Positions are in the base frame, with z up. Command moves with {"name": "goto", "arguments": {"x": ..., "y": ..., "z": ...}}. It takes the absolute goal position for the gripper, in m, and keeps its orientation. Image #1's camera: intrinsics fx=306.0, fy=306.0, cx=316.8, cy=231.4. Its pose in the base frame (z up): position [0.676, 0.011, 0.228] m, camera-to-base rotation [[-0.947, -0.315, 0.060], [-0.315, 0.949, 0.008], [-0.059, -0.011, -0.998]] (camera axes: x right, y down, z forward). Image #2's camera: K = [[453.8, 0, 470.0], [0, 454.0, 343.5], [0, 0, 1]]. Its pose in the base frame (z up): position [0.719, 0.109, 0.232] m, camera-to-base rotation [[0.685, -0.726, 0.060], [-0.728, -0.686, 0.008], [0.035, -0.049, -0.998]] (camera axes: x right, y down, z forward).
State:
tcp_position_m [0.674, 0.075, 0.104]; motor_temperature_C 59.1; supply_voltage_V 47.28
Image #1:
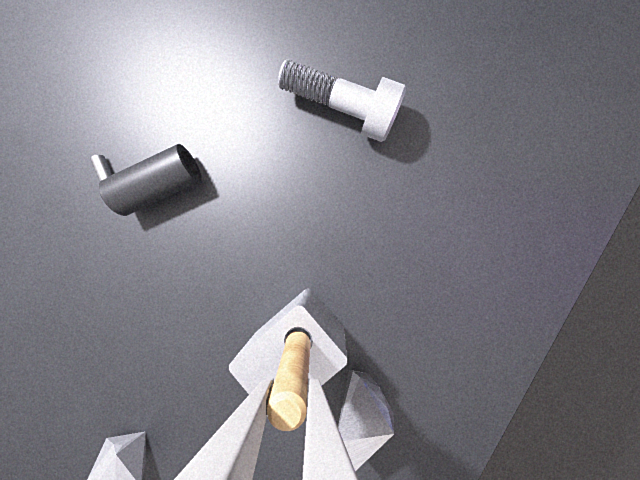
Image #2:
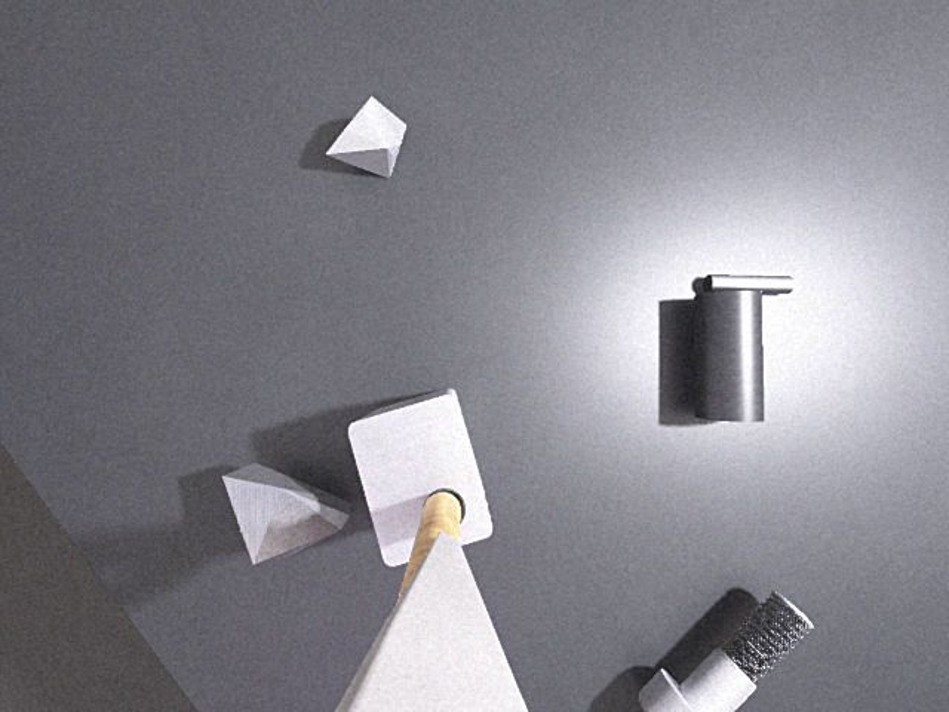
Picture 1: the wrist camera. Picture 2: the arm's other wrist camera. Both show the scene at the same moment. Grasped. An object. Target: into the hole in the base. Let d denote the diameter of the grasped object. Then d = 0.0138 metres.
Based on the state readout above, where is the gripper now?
[0.674, 0.075, 0.104]

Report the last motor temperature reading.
59.1 C

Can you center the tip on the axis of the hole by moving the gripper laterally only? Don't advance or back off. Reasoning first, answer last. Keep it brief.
Now at [0.674, 0.075, 0.104]
Move by [0.000, -0.001, 0.000]
x: 0.674 + 0.000 = 0.674
y: 0.075 - 0.001 = 0.074
z: 0.104 + 0.000 = 0.104
=> {"name": "goto", "arguments": {"x": 0.674, "y": 0.074, "z": 0.104}}
